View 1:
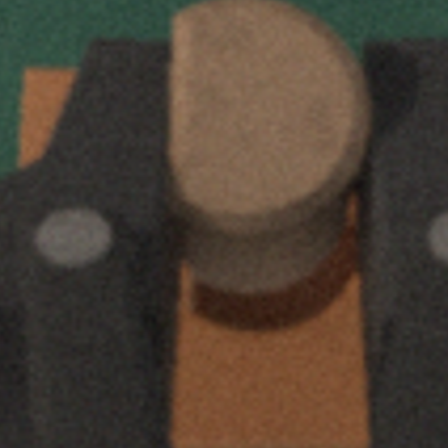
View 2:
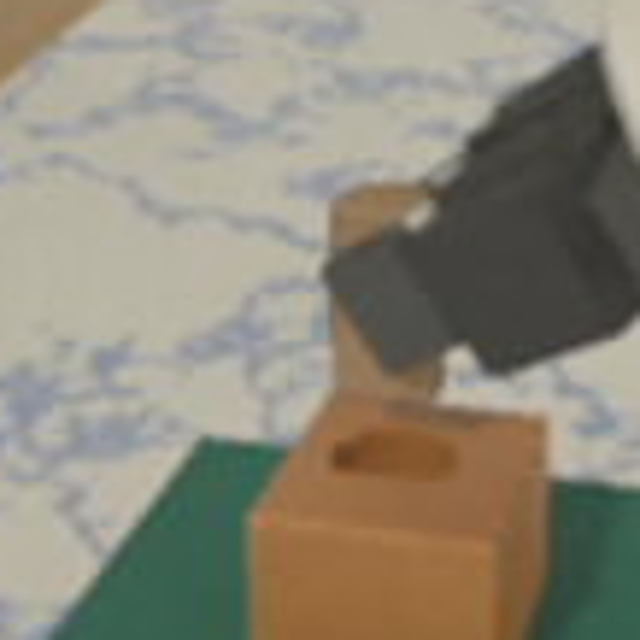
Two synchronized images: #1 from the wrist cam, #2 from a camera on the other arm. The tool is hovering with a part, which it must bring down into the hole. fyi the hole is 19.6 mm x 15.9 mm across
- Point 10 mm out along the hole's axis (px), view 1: (259, 210)
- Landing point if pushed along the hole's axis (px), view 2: (388, 458)
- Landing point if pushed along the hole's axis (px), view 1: (250, 223)
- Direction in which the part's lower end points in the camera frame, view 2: [-0.06, 0.89, 0.44]
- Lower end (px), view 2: (388, 390)
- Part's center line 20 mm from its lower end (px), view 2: (388, 268)
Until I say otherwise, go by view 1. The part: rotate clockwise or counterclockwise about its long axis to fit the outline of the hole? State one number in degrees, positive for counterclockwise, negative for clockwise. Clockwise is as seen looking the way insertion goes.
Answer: 0
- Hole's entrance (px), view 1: (260, 230)
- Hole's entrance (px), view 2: (394, 456)
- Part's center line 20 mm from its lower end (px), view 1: (245, 145)
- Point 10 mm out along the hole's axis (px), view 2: (394, 398)
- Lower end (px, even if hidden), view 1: (249, 199)
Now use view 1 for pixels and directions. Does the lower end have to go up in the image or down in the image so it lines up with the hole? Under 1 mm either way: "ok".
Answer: ok
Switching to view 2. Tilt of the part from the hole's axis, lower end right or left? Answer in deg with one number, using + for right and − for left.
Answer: 0
